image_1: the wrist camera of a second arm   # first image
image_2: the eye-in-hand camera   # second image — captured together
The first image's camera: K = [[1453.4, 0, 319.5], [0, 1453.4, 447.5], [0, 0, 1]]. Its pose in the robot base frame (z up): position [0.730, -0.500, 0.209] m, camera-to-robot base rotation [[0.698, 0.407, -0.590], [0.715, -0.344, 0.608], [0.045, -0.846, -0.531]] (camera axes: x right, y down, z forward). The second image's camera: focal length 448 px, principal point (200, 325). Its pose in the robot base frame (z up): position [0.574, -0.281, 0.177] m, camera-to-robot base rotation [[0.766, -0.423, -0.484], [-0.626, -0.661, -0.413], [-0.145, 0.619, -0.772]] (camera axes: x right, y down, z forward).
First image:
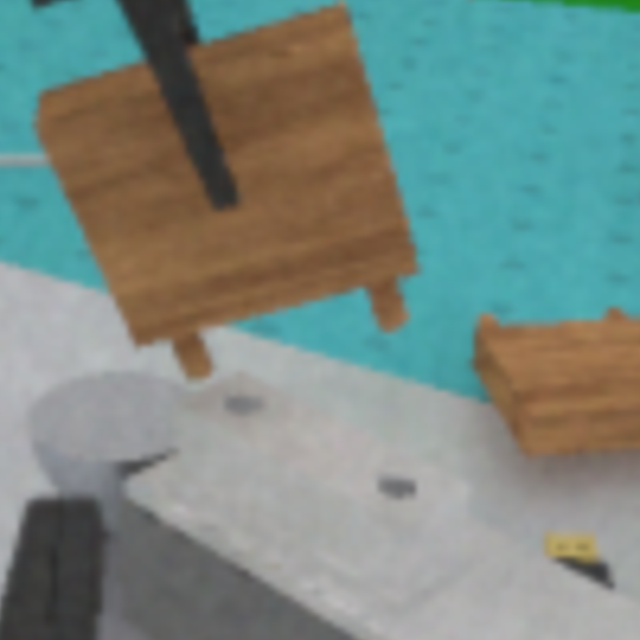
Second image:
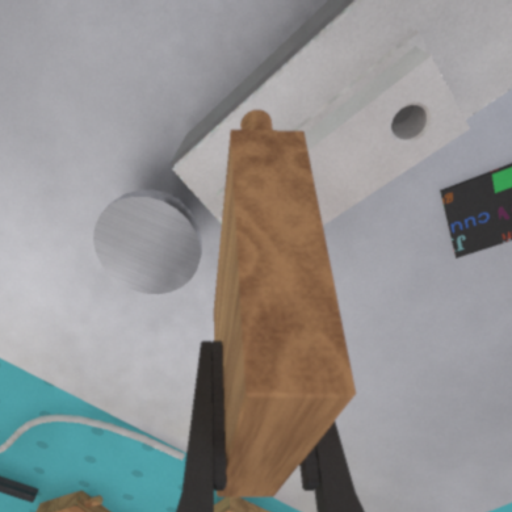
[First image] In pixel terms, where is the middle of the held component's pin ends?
(295, 348)
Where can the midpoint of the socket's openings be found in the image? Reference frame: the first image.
(316, 441)
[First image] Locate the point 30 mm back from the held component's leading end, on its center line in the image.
(251, 230)
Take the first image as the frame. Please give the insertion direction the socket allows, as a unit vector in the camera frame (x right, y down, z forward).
[-0.04, 0.85, 0.53]
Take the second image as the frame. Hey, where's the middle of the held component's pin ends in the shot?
(244, 197)
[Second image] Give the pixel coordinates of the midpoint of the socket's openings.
(332, 178)
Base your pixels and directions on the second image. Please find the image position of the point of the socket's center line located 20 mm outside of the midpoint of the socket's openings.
(339, 210)
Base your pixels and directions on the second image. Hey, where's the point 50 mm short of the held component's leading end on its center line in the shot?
(258, 376)
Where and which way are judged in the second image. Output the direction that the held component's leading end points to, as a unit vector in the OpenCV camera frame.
[0.00, -0.85, 0.53]
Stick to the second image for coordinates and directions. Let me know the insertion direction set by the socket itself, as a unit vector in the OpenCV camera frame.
[0.15, -0.62, 0.77]
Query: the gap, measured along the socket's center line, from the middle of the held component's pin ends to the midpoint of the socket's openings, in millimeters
9.1 mm
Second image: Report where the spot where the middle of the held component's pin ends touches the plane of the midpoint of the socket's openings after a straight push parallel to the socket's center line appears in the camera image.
(247, 183)
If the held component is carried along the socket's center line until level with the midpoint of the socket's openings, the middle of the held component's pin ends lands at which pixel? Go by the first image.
(294, 386)
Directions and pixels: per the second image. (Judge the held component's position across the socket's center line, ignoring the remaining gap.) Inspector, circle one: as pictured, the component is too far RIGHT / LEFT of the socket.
Left
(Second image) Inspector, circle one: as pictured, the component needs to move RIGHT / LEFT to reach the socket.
Right
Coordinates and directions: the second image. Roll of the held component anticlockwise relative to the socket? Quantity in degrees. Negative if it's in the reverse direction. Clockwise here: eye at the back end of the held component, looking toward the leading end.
45
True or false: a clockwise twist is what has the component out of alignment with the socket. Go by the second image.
False
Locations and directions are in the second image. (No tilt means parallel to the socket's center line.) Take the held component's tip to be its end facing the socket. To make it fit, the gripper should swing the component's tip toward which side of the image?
Right
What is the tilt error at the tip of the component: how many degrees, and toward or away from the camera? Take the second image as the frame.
20° toward the camera
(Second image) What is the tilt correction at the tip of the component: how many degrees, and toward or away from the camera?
20° away from the camera
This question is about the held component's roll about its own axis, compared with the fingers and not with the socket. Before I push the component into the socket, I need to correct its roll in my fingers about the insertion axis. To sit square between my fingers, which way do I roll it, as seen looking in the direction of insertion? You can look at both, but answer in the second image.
Counterclockwise
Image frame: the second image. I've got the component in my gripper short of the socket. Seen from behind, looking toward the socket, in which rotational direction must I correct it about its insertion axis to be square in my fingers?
Counter-clockwise
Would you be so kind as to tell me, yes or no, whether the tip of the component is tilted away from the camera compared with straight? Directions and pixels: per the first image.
Yes
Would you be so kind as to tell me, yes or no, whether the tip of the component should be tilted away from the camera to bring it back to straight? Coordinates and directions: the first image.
No
